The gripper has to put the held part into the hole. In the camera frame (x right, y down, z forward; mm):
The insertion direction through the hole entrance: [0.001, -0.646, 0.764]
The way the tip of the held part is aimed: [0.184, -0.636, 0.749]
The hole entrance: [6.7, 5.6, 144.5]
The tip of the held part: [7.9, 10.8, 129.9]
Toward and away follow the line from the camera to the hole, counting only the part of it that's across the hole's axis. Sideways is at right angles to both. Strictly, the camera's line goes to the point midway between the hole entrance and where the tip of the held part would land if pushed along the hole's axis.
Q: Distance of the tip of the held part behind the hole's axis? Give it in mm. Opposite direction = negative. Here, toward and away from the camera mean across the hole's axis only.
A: -5.3
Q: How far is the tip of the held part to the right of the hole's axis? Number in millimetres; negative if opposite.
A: 1.6
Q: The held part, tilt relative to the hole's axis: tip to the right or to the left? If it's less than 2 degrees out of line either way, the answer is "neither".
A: Right
